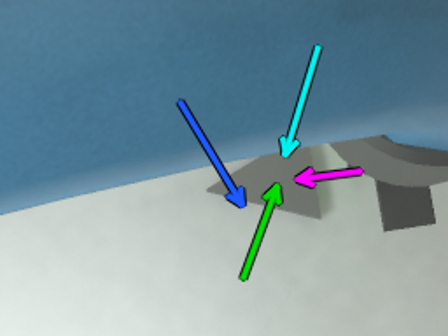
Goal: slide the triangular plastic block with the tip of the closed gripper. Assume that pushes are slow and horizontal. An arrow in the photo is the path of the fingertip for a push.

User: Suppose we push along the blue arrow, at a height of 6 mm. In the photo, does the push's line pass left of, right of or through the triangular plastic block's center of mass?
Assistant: Left of it

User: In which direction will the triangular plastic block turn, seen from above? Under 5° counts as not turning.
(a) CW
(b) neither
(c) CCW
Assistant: c
